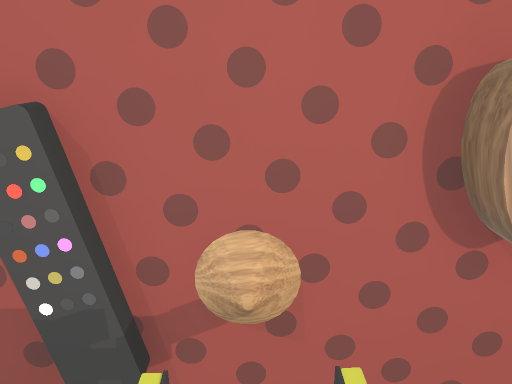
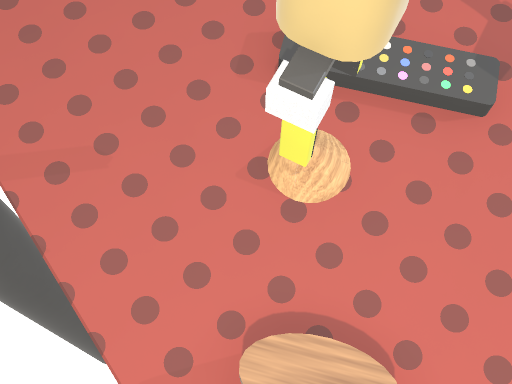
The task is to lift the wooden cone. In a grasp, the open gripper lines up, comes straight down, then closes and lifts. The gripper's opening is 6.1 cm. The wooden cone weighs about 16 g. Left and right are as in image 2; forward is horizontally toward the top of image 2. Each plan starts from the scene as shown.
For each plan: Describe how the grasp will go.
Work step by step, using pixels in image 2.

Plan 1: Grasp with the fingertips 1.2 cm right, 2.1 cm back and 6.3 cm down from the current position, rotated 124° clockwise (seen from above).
Open fingertips: [307, 149] and [353, 221]
Their height above the table: 1.7 cm
Way in: a finger hits the wooden cone at [309, 143].
Answer: A finger hits the wooden cone on the way in.

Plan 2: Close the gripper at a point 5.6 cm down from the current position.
Open fingertips: [292, 187] and [331, 117]
Their height above the table: 2.4 cm
Way in: clear.
The fingers overlap it by 0.2 cm from their tips.
They meet a corner or a slope.
That's too steep for friction to hold.
Answer: It slips out of the fingers as they lift.
